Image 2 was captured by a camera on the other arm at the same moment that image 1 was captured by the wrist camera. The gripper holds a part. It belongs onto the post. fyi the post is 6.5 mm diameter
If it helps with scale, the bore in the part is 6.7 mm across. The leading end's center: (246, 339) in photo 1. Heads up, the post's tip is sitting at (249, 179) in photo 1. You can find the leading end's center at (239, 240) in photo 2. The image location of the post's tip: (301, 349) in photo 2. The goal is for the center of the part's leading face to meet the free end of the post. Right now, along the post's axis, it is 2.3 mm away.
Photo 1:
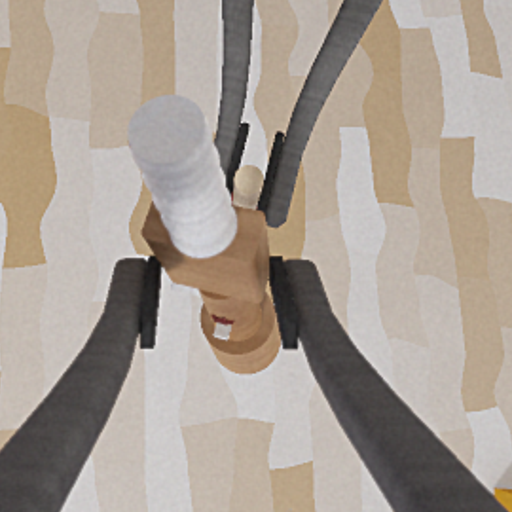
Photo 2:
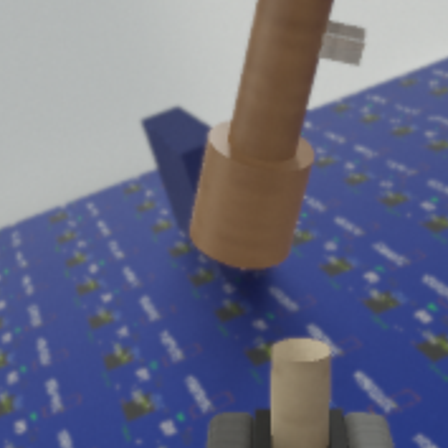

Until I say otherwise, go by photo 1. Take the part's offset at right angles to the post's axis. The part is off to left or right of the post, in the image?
Left

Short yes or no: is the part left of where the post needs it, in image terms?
Yes

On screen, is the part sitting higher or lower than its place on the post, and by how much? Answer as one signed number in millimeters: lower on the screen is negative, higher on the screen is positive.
-33.6 mm

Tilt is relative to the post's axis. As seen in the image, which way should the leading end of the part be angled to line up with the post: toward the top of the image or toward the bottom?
top

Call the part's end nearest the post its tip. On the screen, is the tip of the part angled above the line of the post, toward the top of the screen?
No

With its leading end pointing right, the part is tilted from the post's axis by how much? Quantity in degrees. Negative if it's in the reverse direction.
8
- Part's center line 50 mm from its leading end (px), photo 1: (210, 245)
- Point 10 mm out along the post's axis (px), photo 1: (250, 170)
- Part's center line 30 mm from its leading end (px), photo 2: (286, 40)
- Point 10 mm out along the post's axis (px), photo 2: (302, 262)
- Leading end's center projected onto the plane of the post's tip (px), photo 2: (239, 256)
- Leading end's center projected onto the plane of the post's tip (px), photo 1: (245, 339)

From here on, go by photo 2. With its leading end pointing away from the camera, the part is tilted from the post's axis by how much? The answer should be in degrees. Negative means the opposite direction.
14

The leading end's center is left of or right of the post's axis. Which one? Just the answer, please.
Left
